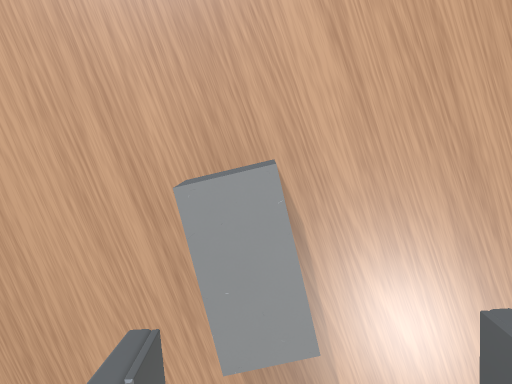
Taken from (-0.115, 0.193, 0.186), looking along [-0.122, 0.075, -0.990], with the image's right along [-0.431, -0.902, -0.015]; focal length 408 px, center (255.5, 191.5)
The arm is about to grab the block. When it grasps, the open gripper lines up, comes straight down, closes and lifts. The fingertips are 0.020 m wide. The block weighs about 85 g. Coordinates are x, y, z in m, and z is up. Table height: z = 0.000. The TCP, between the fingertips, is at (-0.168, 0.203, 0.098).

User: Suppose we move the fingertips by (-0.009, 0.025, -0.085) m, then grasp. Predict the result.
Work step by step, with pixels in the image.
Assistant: Open fingertips: (169, 298) and (333, 288)
Their height above the table: 0.013 m
Way in: clear.
The fingers overlap it by 0.015 m from their tips.
Width at the pads: 0.044 m
Once gripped, the pads press on it about 5° from head-on.
Weight: about 85 g
Center of mass: (249, 263), 0.014 m horizontally from the middle of where it's gripped
The pads can hold that.
Answer: It's held firmly, and lifts cleanly.
